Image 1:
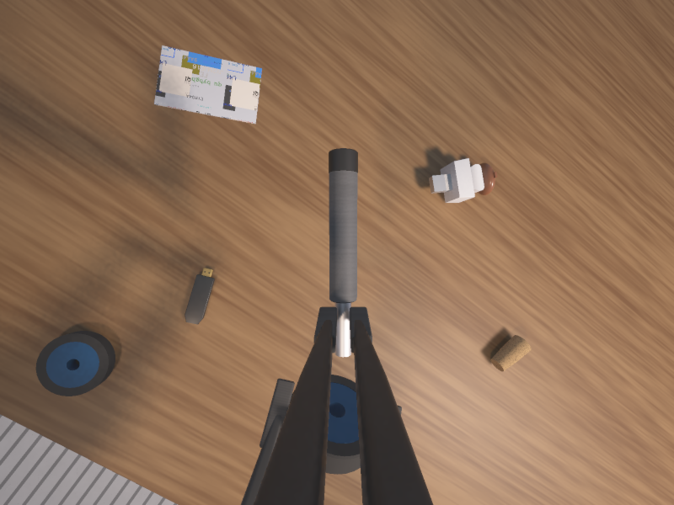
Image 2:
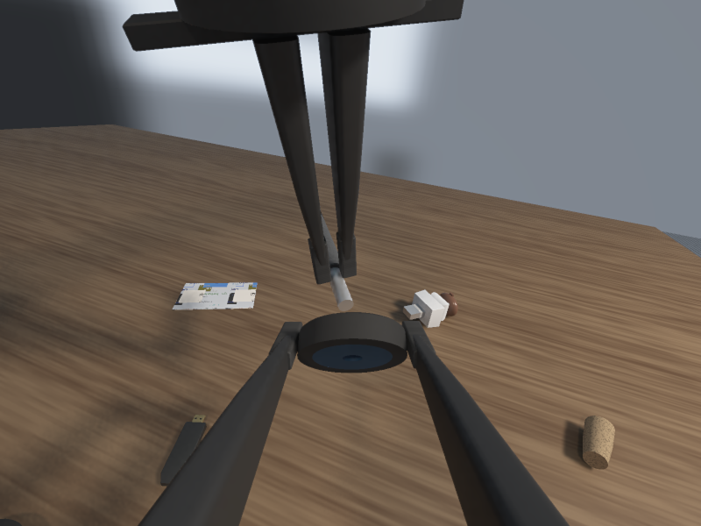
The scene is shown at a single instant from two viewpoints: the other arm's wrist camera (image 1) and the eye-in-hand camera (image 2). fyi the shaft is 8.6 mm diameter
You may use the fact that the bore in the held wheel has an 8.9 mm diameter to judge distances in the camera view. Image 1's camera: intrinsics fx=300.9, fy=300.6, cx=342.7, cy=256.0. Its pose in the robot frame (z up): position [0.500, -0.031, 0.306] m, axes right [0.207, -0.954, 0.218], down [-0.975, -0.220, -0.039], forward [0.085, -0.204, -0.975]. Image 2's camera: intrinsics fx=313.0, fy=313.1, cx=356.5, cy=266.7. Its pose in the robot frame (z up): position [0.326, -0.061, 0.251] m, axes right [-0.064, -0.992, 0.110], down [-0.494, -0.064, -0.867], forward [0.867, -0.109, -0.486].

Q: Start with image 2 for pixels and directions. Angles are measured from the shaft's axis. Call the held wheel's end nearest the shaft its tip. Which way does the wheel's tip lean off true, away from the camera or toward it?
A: Toward

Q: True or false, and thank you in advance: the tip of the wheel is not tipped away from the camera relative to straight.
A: True

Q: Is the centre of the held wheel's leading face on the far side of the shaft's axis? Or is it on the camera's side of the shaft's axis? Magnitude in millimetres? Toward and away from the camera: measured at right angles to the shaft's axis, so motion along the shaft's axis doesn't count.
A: camera's side, 9 mm

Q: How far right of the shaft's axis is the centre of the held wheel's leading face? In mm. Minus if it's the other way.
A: -2

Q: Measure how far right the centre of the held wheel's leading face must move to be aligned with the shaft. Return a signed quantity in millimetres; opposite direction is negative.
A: 2
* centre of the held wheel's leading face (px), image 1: (337, 409)
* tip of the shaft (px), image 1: (343, 353)
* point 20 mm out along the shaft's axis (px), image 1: (343, 389)
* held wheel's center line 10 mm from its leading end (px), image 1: (331, 423)
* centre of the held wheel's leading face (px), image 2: (352, 333)
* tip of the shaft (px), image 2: (345, 305)
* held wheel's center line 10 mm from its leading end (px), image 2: (352, 355)
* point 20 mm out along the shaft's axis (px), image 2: (356, 333)
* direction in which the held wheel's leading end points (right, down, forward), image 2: [-0.01, -0.83, 0.55]
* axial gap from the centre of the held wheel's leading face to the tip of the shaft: 26 mm
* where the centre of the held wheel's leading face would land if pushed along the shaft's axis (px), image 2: (338, 296)
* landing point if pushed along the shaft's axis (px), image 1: (336, 360)

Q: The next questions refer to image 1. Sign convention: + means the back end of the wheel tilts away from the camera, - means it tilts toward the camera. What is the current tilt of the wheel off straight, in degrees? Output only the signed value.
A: +17
